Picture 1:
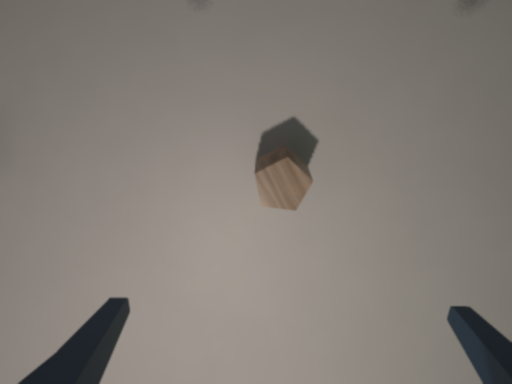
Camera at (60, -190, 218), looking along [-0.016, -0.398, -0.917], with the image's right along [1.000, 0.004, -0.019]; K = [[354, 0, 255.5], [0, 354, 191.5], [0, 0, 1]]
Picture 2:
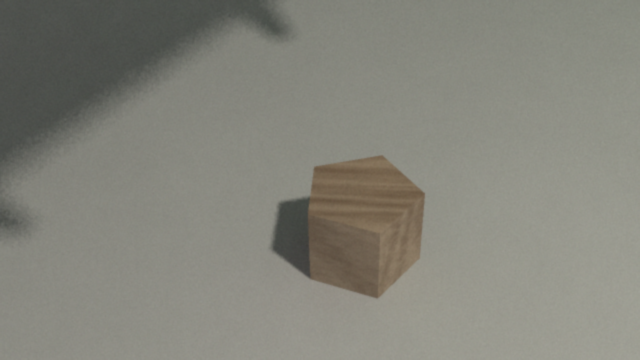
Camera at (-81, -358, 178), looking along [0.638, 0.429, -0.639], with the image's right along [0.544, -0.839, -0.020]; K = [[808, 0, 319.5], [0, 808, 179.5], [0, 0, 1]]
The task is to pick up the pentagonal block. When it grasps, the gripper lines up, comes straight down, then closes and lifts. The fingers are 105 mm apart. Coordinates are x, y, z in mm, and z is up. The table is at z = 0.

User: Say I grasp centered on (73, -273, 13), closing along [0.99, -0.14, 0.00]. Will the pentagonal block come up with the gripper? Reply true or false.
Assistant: true

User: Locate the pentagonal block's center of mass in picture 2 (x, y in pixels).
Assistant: (361, 224)
